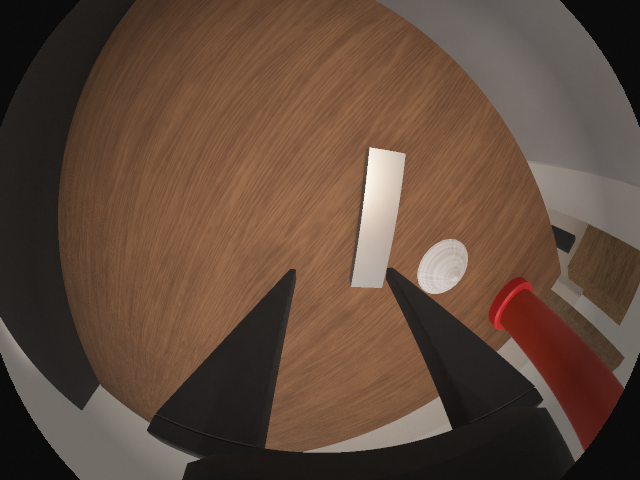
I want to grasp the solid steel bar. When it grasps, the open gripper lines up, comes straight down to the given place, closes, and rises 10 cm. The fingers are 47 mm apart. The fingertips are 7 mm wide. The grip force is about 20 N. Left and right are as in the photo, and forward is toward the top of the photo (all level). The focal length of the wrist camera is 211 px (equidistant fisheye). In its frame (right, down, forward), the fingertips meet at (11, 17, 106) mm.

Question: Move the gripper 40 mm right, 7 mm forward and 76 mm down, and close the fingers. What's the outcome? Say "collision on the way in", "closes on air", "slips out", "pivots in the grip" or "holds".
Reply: closes on air

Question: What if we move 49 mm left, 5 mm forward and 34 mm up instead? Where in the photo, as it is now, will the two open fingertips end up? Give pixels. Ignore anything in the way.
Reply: (175, 297) and (280, 307)

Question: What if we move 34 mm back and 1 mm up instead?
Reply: (299, 325) and (378, 323)

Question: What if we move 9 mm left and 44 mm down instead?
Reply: (290, 243) and (357, 243)

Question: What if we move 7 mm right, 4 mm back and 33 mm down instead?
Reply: (312, 254) and (382, 253)

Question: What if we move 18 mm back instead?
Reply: (297, 301) and (381, 300)

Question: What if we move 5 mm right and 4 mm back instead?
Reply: (305, 280) and (393, 279)

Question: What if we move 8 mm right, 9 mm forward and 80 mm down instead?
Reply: (315, 218) and (370, 218)

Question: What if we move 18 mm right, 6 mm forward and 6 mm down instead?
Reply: (331, 259) and (415, 257)
